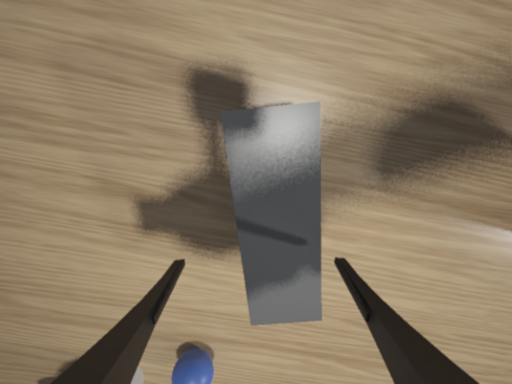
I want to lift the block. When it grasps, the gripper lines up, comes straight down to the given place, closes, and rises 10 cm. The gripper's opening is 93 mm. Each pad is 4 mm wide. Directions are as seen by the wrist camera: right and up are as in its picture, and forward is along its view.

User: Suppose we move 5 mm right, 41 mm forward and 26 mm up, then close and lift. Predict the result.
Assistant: It's held firmly, and lifts cleanly.

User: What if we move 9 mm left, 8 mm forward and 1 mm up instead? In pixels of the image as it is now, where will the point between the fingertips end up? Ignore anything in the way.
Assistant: [245, 255]

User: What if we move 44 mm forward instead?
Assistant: [258, 244]
